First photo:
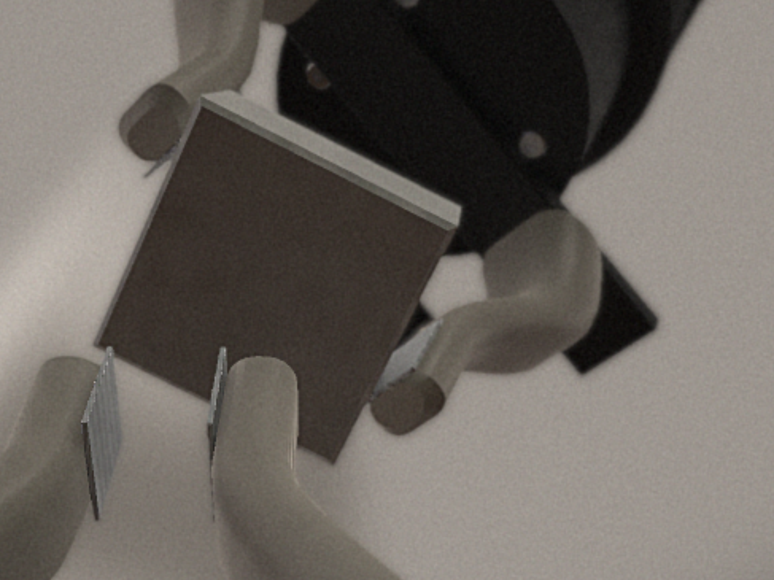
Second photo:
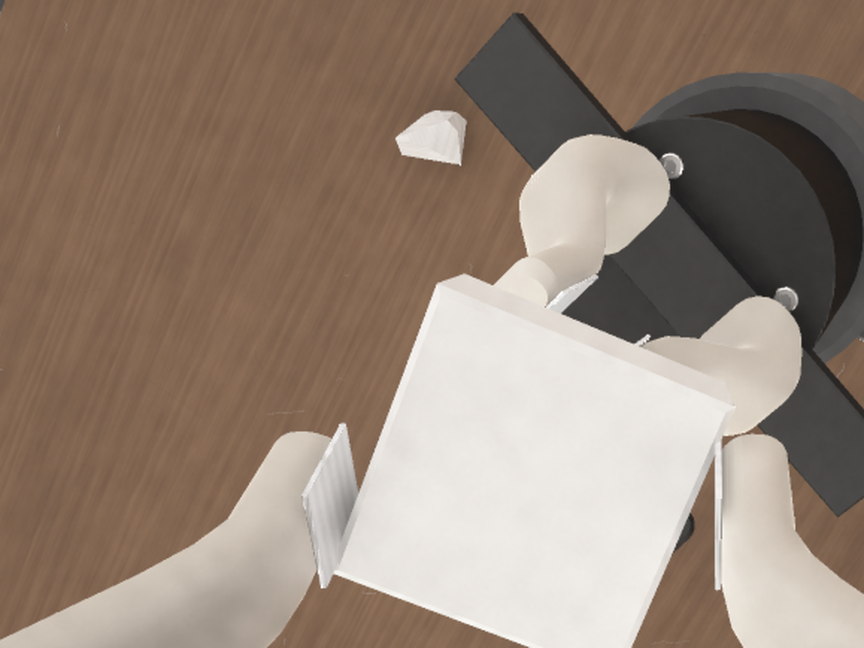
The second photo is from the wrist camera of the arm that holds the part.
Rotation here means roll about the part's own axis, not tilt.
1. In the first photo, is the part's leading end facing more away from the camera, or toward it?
toward

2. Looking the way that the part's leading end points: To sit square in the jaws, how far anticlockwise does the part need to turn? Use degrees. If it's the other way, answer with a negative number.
23
